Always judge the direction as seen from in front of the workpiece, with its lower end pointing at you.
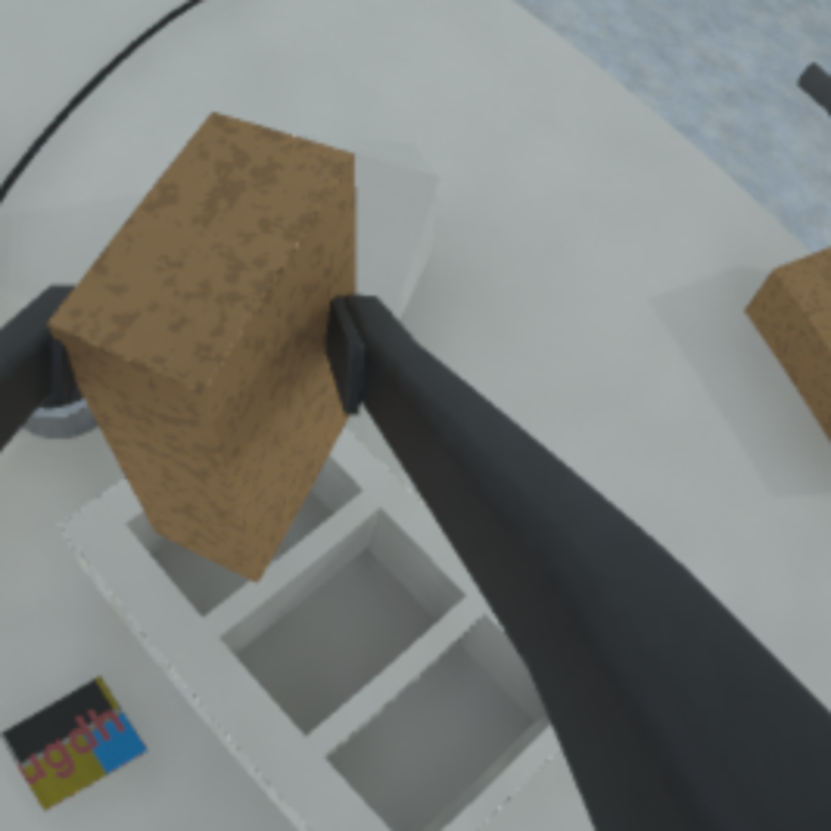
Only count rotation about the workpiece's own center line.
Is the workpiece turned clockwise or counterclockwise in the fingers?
Counterclockwise
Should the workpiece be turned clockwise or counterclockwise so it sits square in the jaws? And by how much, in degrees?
28° clockwise
